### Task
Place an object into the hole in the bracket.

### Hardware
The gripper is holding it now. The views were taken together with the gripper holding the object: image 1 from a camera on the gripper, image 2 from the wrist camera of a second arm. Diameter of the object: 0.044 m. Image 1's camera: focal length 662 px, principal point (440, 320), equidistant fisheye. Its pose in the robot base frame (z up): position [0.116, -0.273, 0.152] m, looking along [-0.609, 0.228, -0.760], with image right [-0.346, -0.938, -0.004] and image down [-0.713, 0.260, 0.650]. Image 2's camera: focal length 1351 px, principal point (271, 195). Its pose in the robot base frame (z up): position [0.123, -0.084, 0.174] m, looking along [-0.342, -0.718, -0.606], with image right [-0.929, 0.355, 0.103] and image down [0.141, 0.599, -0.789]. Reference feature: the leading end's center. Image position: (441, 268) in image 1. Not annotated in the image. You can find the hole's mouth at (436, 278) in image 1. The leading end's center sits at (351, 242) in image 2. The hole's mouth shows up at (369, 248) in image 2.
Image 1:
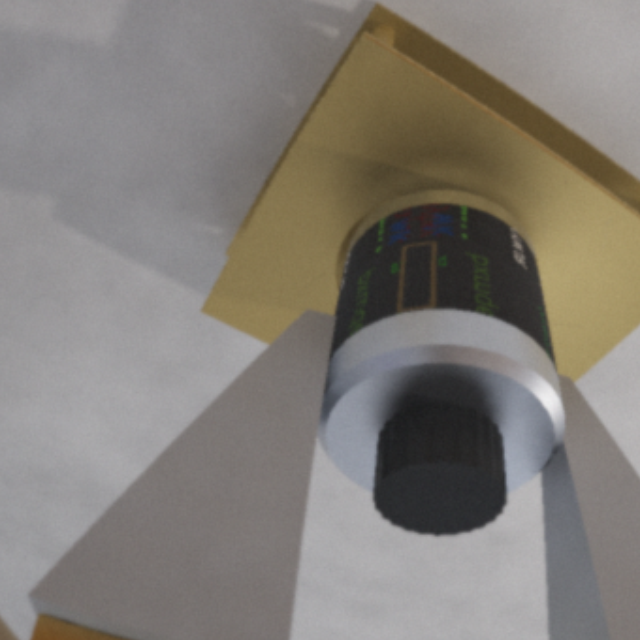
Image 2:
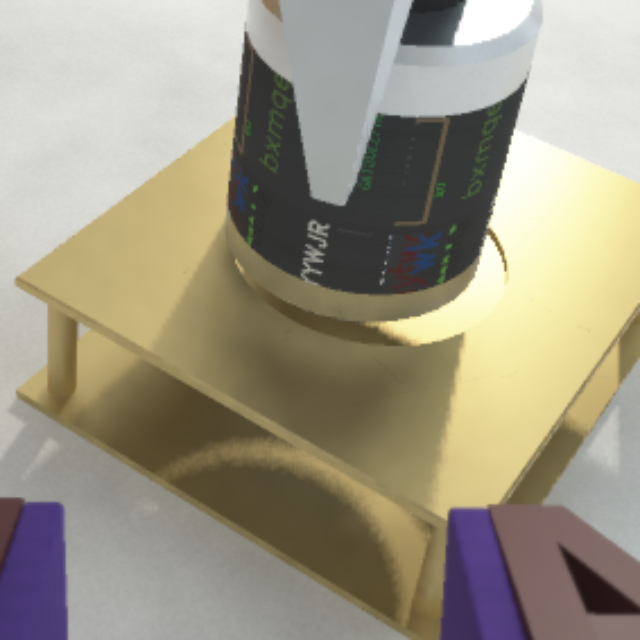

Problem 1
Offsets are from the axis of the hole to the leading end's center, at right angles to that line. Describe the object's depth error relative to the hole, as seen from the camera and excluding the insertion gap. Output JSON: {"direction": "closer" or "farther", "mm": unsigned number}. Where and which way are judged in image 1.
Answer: {"direction": "closer", "mm": 3.2}
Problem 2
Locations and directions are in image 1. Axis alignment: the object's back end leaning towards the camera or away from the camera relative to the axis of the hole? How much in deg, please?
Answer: 0 degrees
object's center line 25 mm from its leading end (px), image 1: (440, 340)
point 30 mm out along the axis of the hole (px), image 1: (435, 368)
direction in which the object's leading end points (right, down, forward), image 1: [0.00, -0.65, 0.76]
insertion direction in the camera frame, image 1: [0.00, -0.65, 0.76]
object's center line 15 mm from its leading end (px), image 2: (363, 173)
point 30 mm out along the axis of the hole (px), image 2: (397, 103)
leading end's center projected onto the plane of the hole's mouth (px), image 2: (351, 243)
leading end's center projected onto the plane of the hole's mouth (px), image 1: (441, 267)
